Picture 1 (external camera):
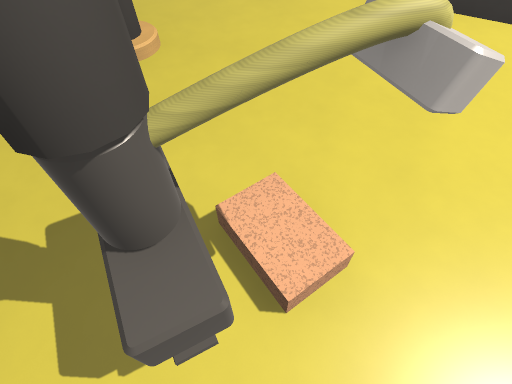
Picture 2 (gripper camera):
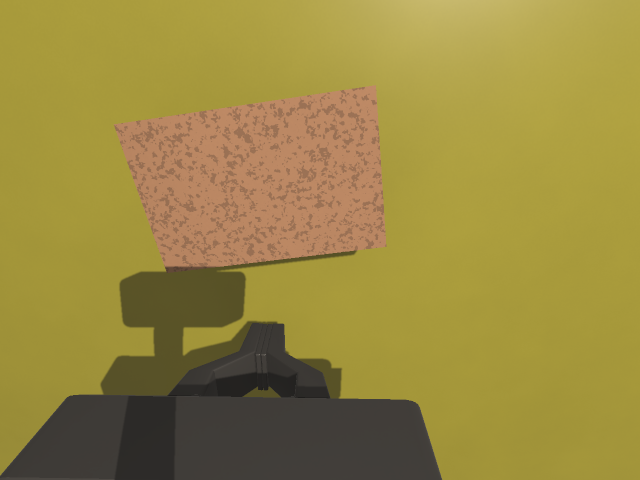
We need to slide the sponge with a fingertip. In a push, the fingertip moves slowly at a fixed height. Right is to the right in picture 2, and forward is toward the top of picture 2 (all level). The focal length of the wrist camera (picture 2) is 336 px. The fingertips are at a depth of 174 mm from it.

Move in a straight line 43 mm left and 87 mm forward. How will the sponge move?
It slides, and turns clockwise by about 45° (seen from above).

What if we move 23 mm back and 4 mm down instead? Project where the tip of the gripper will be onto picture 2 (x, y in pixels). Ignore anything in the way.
(272, 368)

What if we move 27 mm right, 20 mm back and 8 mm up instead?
(320, 381)

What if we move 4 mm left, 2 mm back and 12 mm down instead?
(264, 329)

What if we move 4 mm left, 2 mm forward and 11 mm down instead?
(264, 324)

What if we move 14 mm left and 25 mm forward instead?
(238, 298)
